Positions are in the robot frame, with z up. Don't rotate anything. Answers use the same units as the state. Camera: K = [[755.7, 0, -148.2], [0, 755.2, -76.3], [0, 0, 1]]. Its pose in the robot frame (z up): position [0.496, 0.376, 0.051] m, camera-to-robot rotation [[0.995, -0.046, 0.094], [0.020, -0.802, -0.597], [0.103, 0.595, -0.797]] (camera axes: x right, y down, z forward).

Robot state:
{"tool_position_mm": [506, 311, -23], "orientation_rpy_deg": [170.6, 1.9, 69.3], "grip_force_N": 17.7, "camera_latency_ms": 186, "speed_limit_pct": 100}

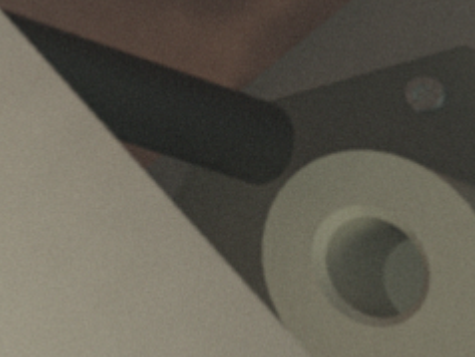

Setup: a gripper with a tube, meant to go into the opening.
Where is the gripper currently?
[506, 311, -23]
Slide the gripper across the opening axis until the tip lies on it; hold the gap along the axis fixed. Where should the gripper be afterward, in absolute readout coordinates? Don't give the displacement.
[506, 311, -7]
